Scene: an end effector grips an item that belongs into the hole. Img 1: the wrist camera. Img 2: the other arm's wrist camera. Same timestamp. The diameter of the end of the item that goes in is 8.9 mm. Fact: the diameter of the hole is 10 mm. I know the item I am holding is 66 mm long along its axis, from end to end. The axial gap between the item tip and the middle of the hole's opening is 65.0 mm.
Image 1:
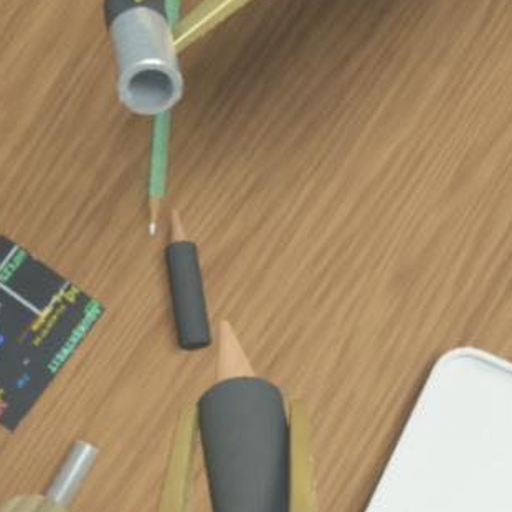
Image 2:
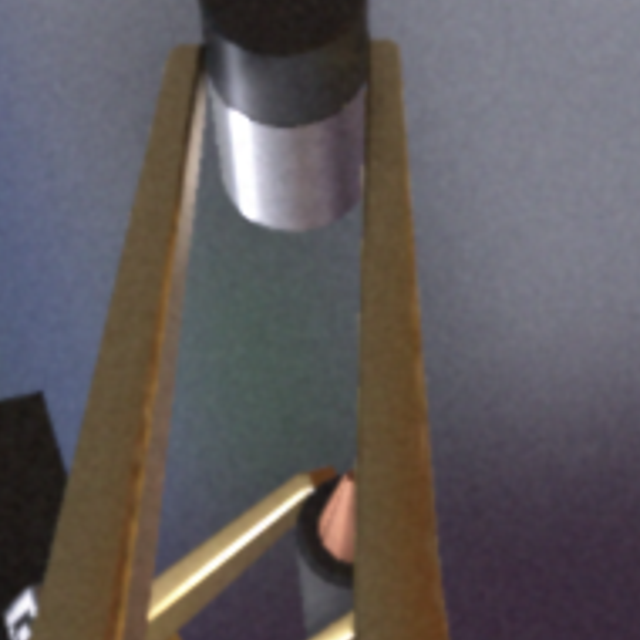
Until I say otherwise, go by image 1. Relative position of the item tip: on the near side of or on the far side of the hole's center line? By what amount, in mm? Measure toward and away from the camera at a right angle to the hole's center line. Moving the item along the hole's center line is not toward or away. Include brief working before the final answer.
Image 1: leading end at [224, 323], hole at [150, 89]
Image 2: leading end at [354, 475], hole at [297, 166]
Let g be the gap along the axis, d the offset away from image 1's camera, and s the offset to the right in image 1
s ≈ 4.6 mm
In image 1 it looks 41.7 mm out along the axis: 0.61 g + 0.79 d - 0.01 s = 41.7
In image 2 it looks 3.4 mm across the axis (right is positive): 0.98 d + 0.2 s = 3.4
Solving: g = 65.2 mm, d = 2.5 mm
Answer: Far side, 2.5 mm

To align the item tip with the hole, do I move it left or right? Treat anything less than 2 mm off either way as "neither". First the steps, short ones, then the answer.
Leading end at [224, 323], hole at [150, 89]
Gap along the axis ≈ 65.0 mm
Pushed straight in, it lands at [173, 94]
Its miss has a component of 21.5 px right
Scale that way ≈ 4.72 px/mm
Offset = 21.5 / 4.72 = 4.6 mm
Answer: Left

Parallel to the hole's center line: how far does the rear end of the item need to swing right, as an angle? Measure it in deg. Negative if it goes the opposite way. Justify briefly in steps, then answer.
Leading end at [224, 323]
30 mm back along its center line: [249, 460]
If it were straight, that would be at [254, 459]
The difference has a component of 4.2 px left
At about 6.06 px/mm, that's 4.2 / 6.06 = 0.7 mm
Its rear end leans asin(0.7 / 30) = 1° that way, so its leading end points right
Answer: 1

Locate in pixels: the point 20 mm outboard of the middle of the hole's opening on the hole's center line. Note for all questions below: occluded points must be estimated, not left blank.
[163, 151]

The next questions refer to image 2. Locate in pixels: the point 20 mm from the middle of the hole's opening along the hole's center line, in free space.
[306, 267]

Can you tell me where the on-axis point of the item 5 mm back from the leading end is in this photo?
[354, 491]

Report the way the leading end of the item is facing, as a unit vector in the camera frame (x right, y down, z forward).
[0.01, -0.51, -0.86]

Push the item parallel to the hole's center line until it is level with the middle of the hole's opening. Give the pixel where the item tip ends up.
[338, 200]
